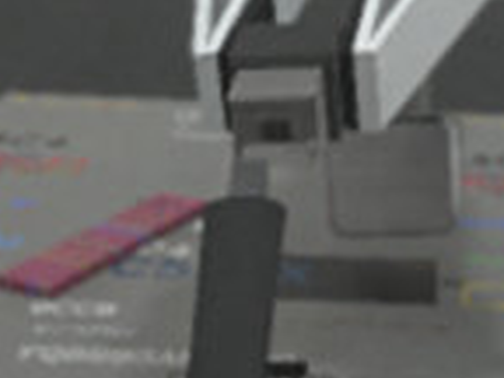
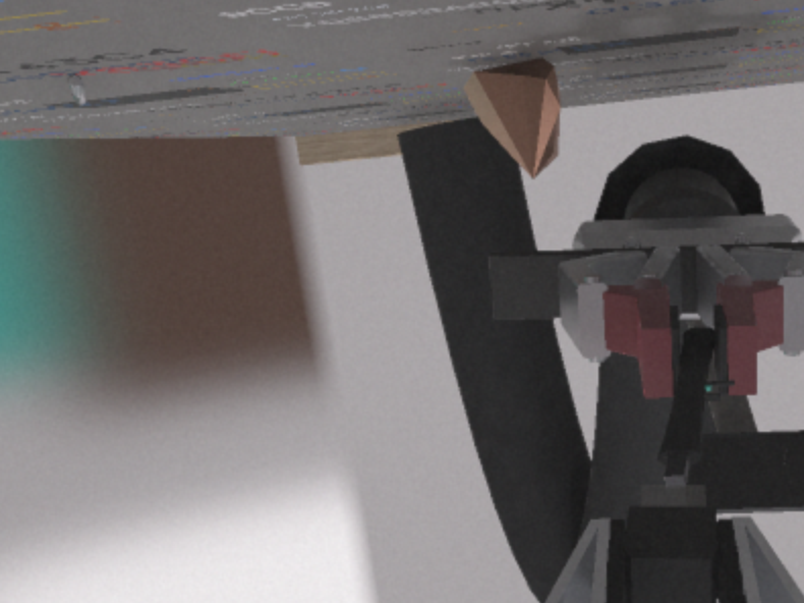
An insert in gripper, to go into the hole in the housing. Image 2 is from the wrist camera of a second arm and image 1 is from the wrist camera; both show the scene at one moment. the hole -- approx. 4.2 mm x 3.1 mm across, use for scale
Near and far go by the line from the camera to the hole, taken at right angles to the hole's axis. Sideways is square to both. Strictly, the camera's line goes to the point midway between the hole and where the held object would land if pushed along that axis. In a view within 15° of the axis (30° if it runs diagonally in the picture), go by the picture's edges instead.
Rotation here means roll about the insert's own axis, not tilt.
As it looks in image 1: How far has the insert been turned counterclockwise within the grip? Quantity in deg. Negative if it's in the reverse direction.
-5
